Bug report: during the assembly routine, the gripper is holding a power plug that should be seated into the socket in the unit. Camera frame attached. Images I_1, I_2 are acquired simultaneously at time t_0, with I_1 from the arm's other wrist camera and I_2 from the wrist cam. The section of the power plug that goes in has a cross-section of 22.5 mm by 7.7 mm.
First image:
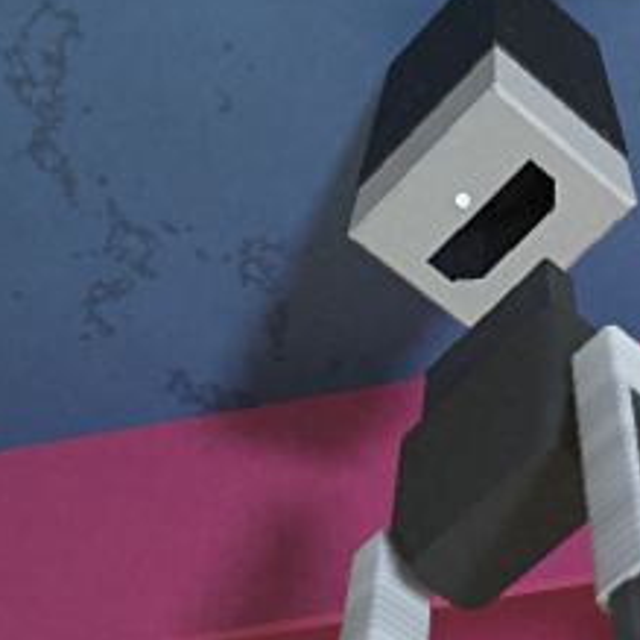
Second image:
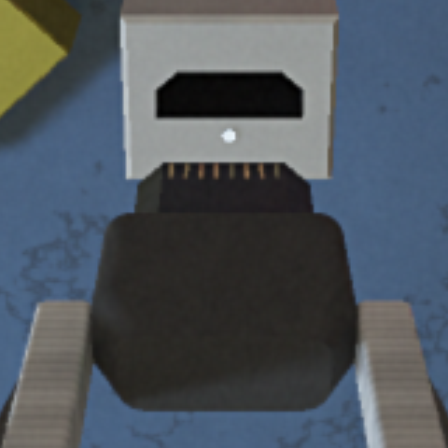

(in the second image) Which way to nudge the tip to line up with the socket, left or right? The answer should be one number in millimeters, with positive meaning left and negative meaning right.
-0.9
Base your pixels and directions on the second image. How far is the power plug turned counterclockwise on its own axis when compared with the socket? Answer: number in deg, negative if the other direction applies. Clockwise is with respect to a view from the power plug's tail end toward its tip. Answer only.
0
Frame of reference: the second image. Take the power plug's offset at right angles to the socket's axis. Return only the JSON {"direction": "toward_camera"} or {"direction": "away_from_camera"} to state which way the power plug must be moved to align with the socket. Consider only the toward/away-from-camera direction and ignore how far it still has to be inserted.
{"direction": "away_from_camera"}
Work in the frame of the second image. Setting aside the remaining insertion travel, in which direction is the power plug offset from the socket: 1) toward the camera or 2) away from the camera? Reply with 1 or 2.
1
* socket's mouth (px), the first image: (497, 227)
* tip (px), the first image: (507, 331)
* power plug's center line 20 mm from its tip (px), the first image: (508, 430)
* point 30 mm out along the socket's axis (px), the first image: (497, 338)
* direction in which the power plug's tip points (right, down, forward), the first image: [0.00, -0.40, 0.92]
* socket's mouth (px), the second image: (229, 95)
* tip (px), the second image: (224, 187)
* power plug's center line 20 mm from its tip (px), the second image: (224, 279)
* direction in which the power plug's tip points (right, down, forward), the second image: [0.00, -0.39, 0.92]
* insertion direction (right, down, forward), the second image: [0.00, -0.39, 0.92]
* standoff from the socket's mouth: 28.6 mm
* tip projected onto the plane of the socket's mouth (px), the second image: (224, 90)
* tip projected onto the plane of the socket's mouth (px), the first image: (505, 227)
